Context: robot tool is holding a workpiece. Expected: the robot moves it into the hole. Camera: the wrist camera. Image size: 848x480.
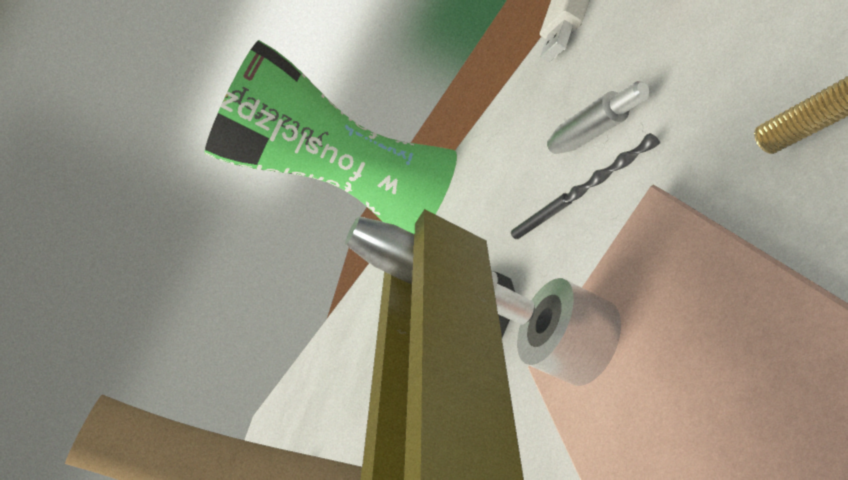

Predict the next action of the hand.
It's lined up and straight, so guide it straight in.
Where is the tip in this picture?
(529, 313)
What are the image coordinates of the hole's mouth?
(543, 320)
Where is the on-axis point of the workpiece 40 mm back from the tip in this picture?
(357, 233)
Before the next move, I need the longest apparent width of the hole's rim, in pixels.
28 px
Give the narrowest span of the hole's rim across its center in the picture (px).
13 px
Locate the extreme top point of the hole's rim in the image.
(549, 307)
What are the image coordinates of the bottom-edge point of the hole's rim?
(537, 333)
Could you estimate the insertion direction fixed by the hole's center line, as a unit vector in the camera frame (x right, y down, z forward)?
[0.87, 0.42, 0.26]
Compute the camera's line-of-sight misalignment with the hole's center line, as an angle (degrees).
62 degrees
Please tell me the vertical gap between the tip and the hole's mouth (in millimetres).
3.7 mm
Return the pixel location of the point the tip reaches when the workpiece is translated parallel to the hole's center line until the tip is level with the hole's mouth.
(543, 320)
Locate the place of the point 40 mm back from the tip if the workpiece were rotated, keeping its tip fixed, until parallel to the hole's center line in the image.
(357, 232)
